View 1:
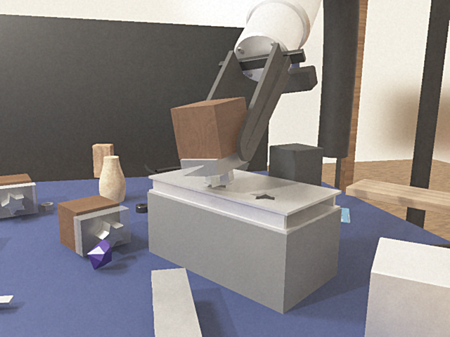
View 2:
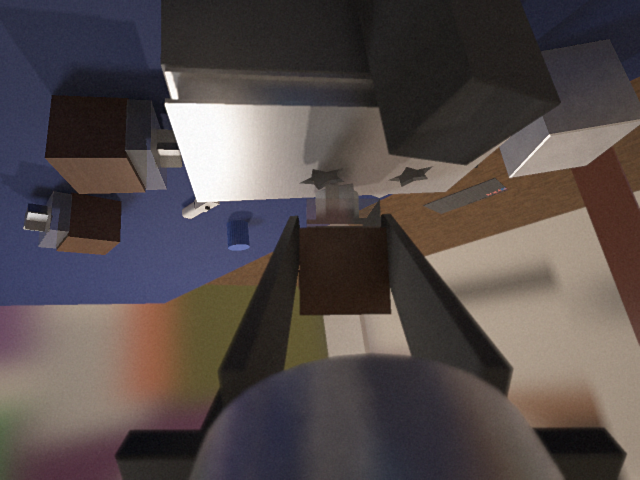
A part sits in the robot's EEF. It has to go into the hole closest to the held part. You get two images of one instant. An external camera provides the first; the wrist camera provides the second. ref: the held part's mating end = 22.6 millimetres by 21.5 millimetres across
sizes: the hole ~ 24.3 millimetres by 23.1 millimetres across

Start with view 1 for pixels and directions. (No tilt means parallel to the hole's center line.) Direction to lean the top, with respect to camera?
Away from the camera.
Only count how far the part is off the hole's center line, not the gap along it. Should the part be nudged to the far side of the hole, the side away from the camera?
Yes
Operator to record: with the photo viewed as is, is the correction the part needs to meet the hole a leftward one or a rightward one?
Leftward
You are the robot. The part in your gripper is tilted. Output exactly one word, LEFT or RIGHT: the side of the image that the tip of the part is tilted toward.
RIGHT
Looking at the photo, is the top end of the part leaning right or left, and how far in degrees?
Left, 9°
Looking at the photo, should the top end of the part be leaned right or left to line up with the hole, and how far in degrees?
Right, 9°
